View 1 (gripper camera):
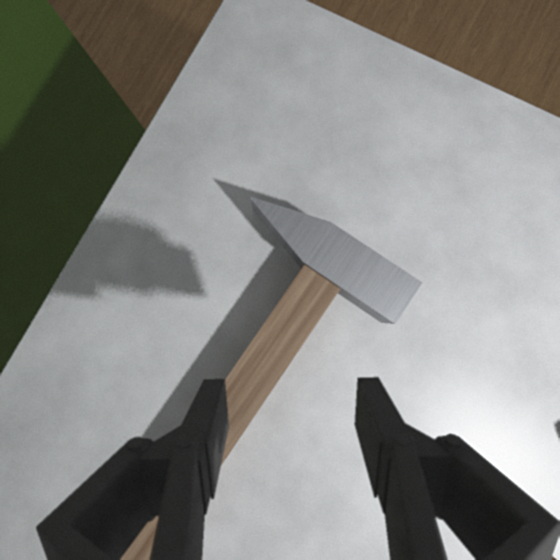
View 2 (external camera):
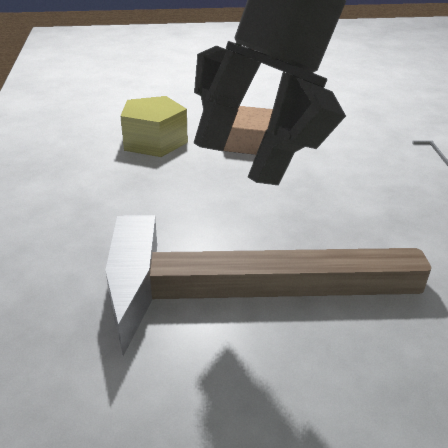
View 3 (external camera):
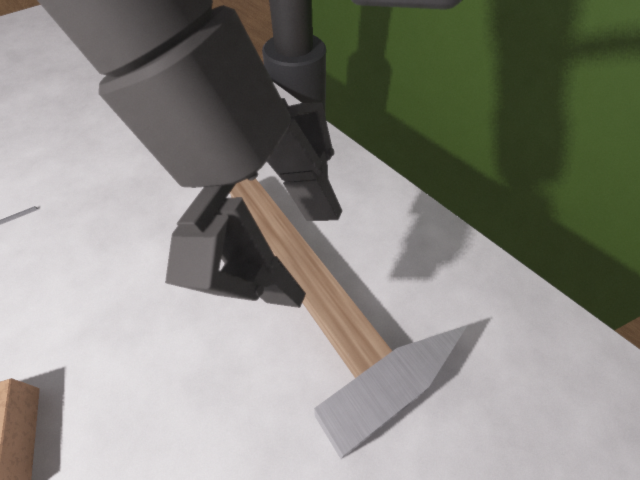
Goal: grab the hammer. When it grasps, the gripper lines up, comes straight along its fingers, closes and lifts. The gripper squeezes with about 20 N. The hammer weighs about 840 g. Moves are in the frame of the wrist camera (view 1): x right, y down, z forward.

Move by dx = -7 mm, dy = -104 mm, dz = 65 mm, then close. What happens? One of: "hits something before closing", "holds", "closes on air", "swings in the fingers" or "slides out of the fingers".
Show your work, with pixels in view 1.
Open fingertips: [232, 192] and [320, 190]
Their height above the table: 47 mm
Way in: clear.
Between the pads: nothing. They close 11 mm short of it.
Answer: closes on air
